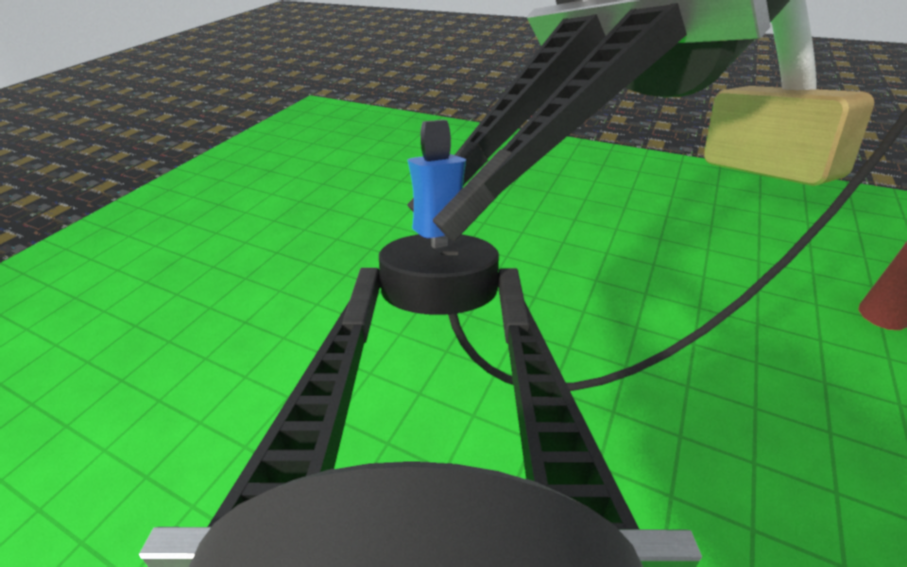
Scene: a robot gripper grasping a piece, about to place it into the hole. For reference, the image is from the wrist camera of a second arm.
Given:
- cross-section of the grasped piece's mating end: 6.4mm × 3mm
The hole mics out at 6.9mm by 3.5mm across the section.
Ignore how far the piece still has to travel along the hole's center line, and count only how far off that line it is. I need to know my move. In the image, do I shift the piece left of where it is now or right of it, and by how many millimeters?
Right of it, 4 mm
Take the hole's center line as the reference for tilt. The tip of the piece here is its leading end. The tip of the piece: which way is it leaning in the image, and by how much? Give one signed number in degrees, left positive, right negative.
-2°
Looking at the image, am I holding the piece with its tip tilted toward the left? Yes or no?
No
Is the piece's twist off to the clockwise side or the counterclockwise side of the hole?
counterclockwise
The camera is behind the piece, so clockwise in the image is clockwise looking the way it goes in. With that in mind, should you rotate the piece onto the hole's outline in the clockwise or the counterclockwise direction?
Rotate it in the clockwise direction.
